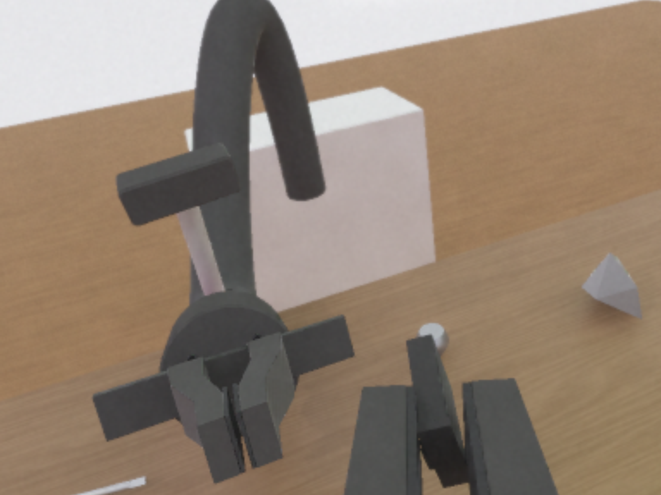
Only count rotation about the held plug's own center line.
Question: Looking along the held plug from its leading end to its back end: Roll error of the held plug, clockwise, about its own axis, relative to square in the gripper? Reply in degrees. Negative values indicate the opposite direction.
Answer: 11
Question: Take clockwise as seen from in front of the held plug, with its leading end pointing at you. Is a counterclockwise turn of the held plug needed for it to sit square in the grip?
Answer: Yes
